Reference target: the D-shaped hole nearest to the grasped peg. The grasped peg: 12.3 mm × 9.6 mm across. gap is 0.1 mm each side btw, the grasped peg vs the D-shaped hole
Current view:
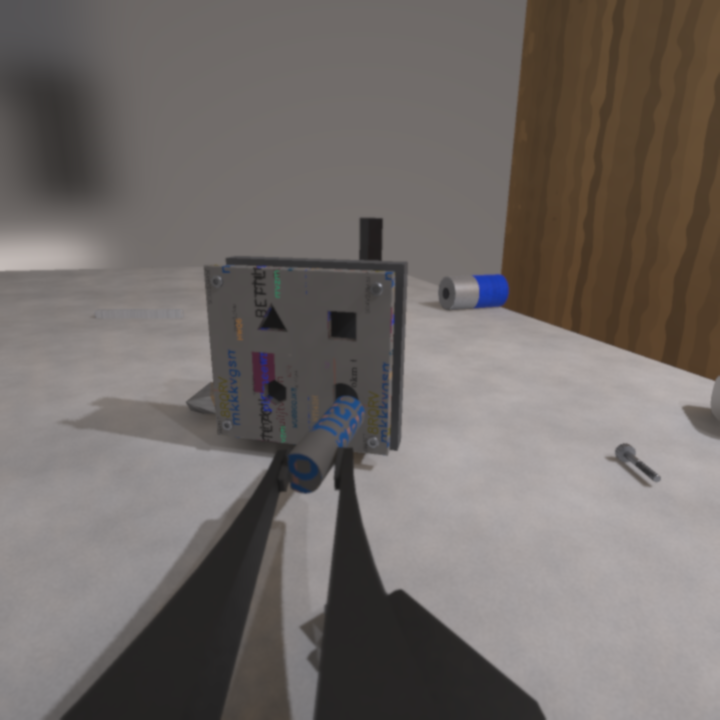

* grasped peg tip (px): [348, 412]
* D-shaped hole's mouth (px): [342, 399]
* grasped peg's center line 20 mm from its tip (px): [327, 438]
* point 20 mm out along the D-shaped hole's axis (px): [325, 421]
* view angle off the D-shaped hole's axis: 26°
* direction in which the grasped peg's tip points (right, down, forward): [0.29, -0.31, 0.91]
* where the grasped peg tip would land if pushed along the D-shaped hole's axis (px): [354, 401]

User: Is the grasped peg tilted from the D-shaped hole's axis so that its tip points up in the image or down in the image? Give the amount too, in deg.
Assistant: 2° up

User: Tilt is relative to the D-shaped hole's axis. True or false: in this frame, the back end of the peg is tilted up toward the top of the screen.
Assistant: False

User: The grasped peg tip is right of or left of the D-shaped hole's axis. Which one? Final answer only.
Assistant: right

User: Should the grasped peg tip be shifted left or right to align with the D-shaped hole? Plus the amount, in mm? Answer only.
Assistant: 5 mm left

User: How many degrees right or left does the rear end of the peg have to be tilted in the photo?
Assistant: 3° right.

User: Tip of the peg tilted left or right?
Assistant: Right
